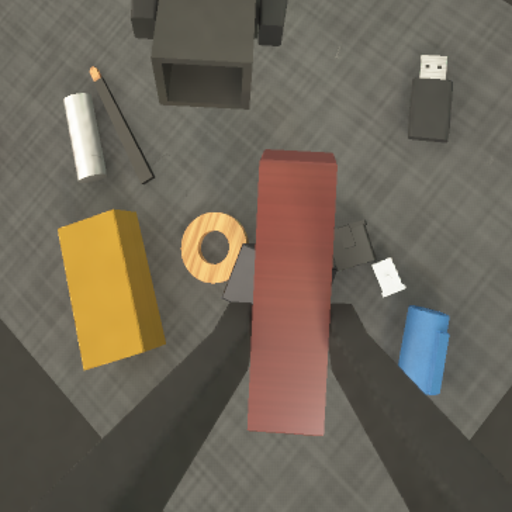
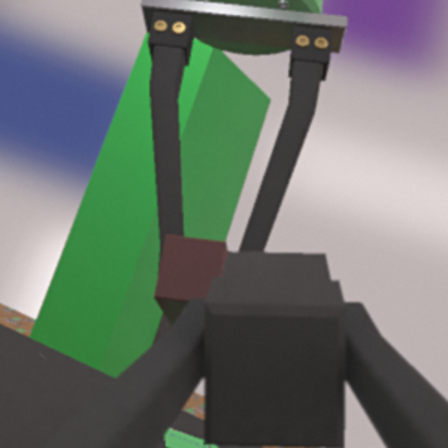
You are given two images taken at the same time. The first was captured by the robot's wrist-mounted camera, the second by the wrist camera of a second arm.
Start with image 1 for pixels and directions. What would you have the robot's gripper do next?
Tilt the grasped square piece's back end 32° towards the camera, pivoting on its tip. Twist it 5° clockwise, as seen from its back end. Move the grasped square piece 26.5 mm left and 1.4 mm away from the camera. Then slide it straight in.
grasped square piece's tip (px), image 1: [298, 155]
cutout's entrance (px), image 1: [203, 85]
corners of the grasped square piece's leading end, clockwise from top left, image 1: [265, 149], [332, 152], [335, 163], [261, 159]
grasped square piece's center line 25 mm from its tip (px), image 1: [294, 250]
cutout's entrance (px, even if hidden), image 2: [276, 301]
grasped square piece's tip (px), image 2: [190, 268]
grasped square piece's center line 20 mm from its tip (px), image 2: [196, 284]
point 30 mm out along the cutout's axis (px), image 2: [277, 266]
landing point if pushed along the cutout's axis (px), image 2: [180, 292]
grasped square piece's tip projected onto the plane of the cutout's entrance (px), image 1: [298, 87]
